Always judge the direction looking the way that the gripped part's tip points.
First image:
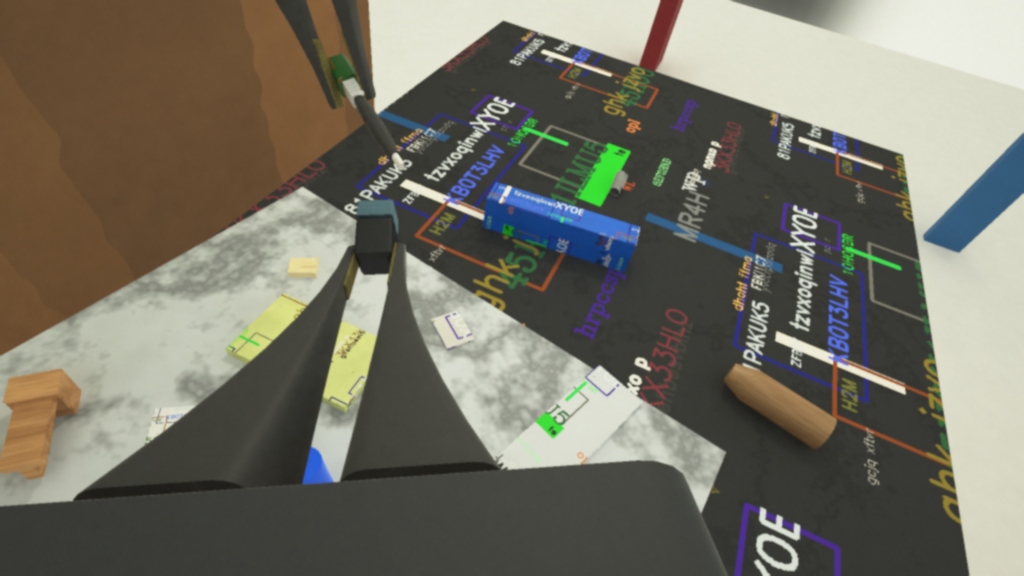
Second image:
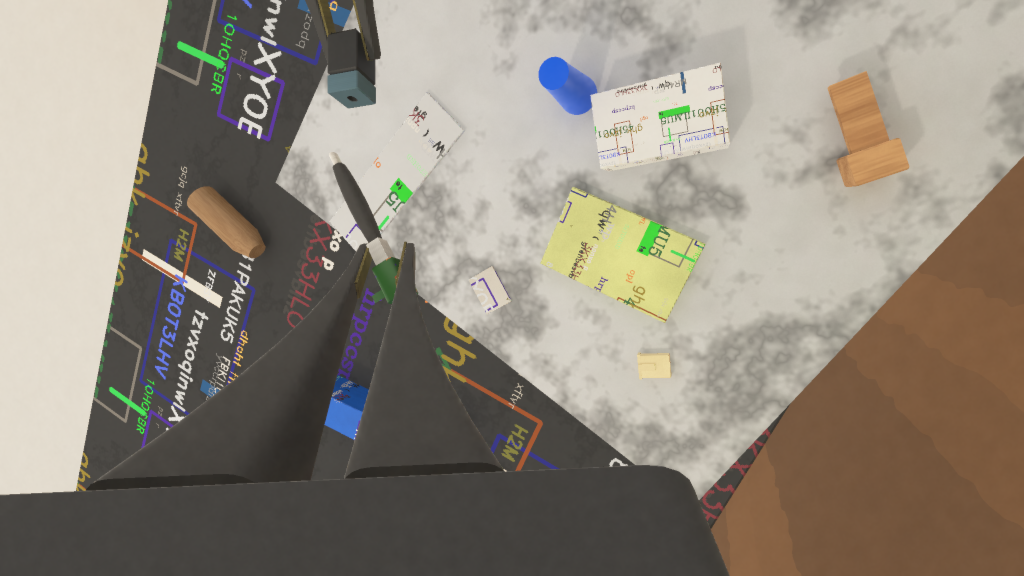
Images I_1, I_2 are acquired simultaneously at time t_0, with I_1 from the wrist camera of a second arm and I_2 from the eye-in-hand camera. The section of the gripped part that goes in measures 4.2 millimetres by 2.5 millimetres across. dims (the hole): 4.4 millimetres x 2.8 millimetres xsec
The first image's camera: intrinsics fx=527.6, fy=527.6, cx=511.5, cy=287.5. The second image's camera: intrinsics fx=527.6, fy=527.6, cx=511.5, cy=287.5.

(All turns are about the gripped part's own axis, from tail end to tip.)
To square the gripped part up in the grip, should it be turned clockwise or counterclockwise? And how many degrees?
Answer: 21° clockwise
